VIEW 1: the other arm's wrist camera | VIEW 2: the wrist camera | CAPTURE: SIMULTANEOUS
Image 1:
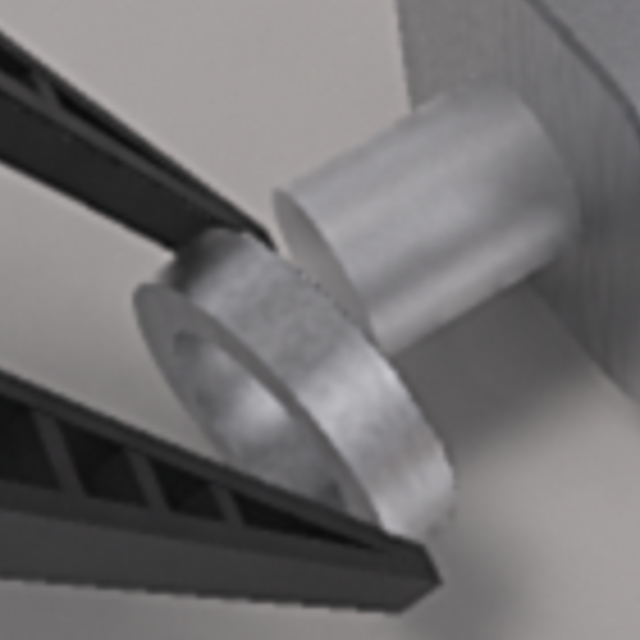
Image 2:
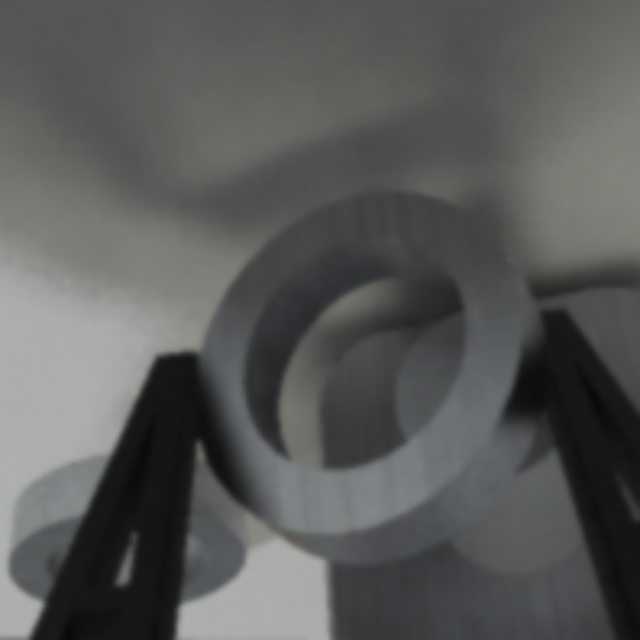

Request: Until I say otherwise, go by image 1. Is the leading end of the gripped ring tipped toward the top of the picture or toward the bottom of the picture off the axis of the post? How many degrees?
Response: Up, 9°
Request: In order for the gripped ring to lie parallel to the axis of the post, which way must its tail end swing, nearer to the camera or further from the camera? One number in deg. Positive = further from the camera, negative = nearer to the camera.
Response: 7
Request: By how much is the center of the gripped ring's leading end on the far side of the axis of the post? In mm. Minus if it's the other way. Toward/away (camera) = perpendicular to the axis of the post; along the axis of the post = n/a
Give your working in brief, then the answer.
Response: Image 1: leading end at (325, 377), post at (324, 277)
Image 2: leading end at (385, 383), post at (485, 389)
Let g be the gap along the axis, d the offset away from image 1's camera, and s the offset downward in image 1
s ≈ 7.1 mm
In image 1 it looks 4.0 mm out along the axis: 0.98 g + 0.2 d = 4.0
In image 2 it looks -8.4 mm across the axis (right is positive): 0.61 d - 0.79 s = -8.4
Solving: g = 5.0 mm, d = -4.6 mm
=> -4.6
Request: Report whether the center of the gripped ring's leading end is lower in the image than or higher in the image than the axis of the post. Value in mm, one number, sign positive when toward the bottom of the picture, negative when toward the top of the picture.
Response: 7.1
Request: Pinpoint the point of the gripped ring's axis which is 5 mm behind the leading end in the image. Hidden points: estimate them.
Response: (280, 416)
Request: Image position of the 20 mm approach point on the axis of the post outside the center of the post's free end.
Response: (119, 399)
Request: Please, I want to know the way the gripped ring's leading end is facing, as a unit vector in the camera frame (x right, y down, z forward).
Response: [0.68, -0.63, 0.37]
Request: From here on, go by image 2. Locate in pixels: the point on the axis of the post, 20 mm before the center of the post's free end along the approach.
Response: (449, 269)
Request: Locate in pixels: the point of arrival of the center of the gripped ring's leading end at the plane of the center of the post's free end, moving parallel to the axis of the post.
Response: (396, 411)
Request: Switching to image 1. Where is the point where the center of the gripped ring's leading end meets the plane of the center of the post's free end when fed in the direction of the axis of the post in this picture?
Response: (378, 345)
